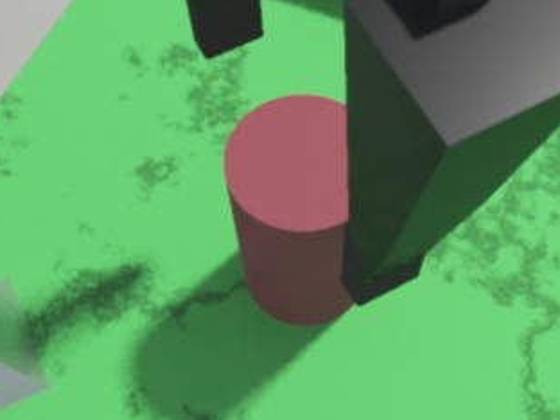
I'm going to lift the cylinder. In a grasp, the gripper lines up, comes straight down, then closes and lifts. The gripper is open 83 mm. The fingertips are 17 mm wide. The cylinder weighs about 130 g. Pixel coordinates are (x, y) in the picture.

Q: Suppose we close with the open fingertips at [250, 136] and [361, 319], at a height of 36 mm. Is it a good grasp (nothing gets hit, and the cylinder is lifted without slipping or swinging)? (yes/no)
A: yes
